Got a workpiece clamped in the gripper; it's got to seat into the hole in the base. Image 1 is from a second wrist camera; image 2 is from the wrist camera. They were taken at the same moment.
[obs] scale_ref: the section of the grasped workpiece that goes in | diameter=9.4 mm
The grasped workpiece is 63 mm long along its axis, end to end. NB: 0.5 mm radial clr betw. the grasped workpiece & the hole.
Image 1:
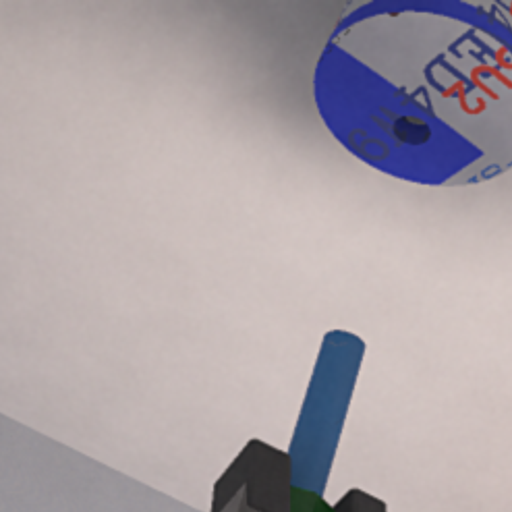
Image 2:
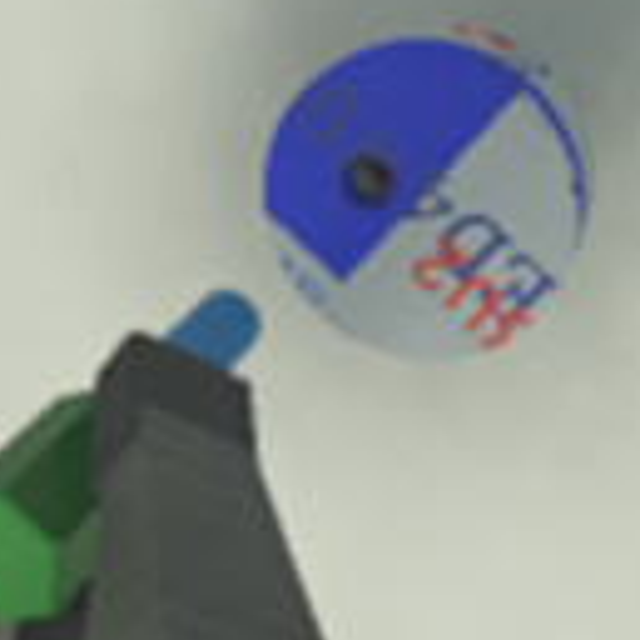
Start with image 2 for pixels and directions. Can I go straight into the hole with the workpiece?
Yes. It's lined up and straight, so slide it straight in.
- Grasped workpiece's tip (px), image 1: [344, 342]
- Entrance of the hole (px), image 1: [411, 130]
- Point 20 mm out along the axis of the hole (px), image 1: [396, 180]
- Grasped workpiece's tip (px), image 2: [228, 321]
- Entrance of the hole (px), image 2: [366, 183]
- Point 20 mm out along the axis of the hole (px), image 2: [335, 214]
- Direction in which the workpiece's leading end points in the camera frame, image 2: [0.42, -0.46, 0.78]
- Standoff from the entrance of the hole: 71.2 mm
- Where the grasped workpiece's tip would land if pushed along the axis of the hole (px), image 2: [368, 181]
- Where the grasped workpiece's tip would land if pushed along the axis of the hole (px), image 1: [410, 129]
